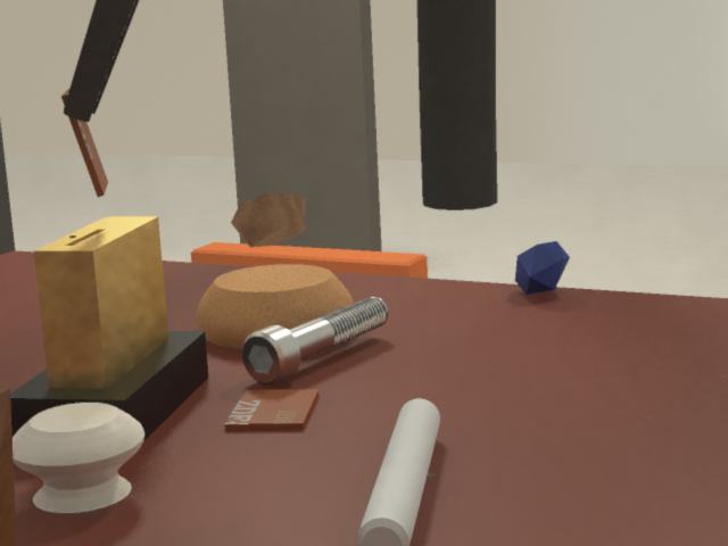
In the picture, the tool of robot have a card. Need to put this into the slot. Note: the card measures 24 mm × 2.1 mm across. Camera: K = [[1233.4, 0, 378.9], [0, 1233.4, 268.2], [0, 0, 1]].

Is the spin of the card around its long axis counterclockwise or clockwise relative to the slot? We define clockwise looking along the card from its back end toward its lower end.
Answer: Counterclockwise
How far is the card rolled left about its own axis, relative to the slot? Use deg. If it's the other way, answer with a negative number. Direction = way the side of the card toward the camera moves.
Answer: -20
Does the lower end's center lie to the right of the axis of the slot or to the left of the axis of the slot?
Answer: Right
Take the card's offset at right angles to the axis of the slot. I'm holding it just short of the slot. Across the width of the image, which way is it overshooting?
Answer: To the right.
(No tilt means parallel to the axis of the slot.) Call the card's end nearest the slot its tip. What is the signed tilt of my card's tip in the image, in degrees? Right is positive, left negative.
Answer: 14°
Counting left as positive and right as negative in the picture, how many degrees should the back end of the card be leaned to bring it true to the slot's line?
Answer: -14°
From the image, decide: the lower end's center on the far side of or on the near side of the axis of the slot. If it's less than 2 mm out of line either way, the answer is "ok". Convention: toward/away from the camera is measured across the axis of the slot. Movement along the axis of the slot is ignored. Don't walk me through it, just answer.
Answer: Far side
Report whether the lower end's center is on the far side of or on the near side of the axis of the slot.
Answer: Far side
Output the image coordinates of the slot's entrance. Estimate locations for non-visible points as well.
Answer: [85, 237]
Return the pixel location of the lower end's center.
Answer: [103, 190]
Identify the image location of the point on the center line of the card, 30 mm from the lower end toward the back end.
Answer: [70, 97]
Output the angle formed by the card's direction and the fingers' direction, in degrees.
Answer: 38°
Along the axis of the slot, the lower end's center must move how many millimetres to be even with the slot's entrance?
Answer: 12.4 mm
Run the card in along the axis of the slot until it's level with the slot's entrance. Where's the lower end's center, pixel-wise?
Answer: [107, 229]
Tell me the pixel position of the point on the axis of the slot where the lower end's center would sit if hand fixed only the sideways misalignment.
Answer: [81, 197]
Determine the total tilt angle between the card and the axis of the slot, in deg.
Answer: 14°
